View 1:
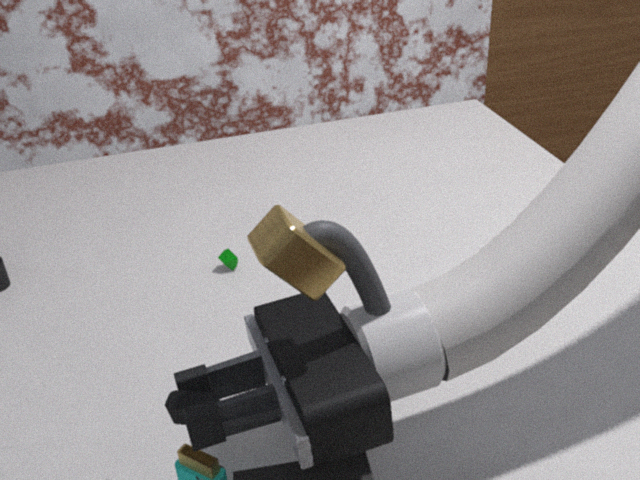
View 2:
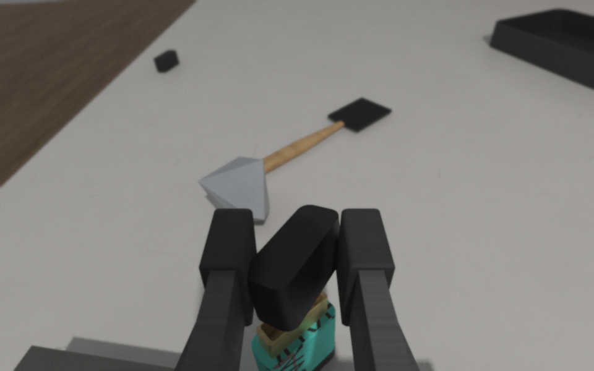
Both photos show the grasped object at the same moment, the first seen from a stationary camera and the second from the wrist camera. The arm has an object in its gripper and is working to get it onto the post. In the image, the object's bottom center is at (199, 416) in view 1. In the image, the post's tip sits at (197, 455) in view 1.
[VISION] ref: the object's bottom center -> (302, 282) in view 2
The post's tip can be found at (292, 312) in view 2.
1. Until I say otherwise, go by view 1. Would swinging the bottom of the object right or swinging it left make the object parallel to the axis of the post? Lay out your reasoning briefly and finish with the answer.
Bottom at (199, 416)
10 mm back along its center line: (193, 405)
If it were straight, that would be at (196, 402)
The difference has a component of 3.1 px left
At about 2.01 px/mm, that's 3.1 / 2.01 = 1.5 mm
Its upper end leans asin(1.5 / 10) = 9° that way, so its bottom points right
Answer: left

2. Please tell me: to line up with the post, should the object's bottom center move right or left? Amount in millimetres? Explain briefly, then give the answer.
Bottom at (199, 416), post at (197, 455)
Gap along the axis ≈ 22.9 mm
Pushed straight on, it lands at (205, 447)
Its miss has a component of 9.1 px right
Scale that way ≈ 1.93 px/mm
Offset = 9.1 / 1.93 = 4.7 mm
Answer: 4.7 mm left

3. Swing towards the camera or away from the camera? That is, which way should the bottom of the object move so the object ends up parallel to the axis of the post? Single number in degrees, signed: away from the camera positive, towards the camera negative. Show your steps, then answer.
Bottom at (199, 416)
10 mm back along its center line: (193, 405)
If it were straight, that would be at (196, 402)
The difference has a component of 1.4 px towards the camera
At about 1.37 px/mm, that's 1.4 / 1.37 = 1.0 mm
Its upper end leans asin(1.0 / 10) = 6° that way, so its bottom points away from the camera
Answer: -6

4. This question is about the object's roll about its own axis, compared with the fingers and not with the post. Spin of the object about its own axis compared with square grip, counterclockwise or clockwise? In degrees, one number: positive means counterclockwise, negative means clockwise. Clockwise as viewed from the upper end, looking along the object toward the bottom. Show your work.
Across its bottom, its midline runs from (174, 415) to (223, 418)
Square in the fingers, that would run from (173, 427) to (224, 406)
So it's rolled about 32° clockwise
Answer: -32

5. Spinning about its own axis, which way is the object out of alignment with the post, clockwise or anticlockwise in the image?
It's out anticlockwise.

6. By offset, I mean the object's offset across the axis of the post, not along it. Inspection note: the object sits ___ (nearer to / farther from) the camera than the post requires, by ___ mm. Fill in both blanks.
Farther from, 4.2 mm

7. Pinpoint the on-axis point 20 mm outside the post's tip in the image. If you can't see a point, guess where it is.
(191, 428)

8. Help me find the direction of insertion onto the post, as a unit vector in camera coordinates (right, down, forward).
[0.05, 0.85, 0.53]

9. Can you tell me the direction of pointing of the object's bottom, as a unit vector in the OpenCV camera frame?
[0.17, 0.76, 0.63]

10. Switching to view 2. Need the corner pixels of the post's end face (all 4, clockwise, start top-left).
(254, 328), (313, 281), (328, 296), (269, 347)

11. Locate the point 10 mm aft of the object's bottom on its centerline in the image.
(296, 253)

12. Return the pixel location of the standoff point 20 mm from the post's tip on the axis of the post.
(288, 273)

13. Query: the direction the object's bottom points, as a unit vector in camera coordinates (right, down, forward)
[0.15, 0.84, 0.53]

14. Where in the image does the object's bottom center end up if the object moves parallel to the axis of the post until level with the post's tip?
(306, 327)

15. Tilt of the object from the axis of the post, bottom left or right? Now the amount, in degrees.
5° right

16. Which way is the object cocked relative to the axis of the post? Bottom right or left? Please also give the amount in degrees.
5° right
